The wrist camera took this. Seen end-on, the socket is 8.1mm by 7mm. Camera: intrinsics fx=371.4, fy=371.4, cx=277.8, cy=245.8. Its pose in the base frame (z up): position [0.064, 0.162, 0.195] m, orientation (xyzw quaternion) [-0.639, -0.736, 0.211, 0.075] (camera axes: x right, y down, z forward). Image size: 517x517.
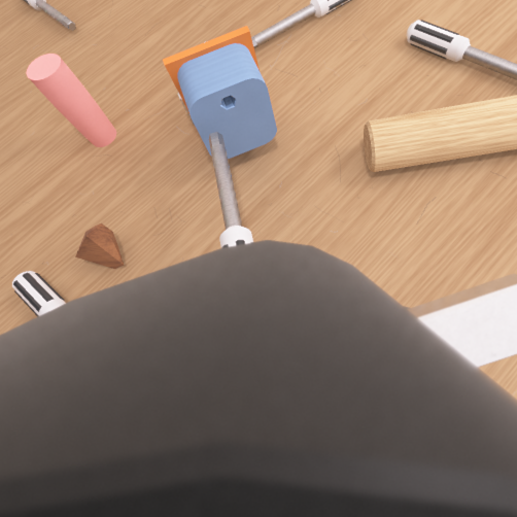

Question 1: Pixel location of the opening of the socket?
(228, 102)
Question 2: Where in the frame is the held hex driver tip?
(215, 136)
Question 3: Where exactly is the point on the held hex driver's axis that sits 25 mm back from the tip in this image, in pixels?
(222, 170)
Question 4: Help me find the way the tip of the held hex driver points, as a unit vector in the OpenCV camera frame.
[-0.22, -0.83, 0.51]
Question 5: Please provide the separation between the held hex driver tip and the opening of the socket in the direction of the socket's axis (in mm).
9 mm
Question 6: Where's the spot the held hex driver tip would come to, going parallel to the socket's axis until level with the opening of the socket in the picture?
(211, 124)
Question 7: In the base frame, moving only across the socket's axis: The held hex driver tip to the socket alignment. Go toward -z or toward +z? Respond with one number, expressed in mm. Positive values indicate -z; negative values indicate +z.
-10
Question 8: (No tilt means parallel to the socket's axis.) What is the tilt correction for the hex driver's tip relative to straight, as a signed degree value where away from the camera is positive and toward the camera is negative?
-5°
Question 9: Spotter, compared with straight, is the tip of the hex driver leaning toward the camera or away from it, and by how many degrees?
Away from the camera, 5°
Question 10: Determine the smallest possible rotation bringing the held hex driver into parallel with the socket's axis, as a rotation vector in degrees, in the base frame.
[-2, 4, 6]
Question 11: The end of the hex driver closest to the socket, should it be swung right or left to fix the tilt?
It should be swung left.
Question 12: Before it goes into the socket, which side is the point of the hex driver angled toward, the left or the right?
It's angled toward the right.
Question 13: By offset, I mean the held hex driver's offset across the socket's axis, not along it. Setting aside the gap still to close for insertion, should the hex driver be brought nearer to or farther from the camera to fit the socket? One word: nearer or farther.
nearer
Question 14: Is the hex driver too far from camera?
Yes
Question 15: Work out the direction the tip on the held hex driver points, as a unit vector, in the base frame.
[-0.91, -0.41, -0.08]
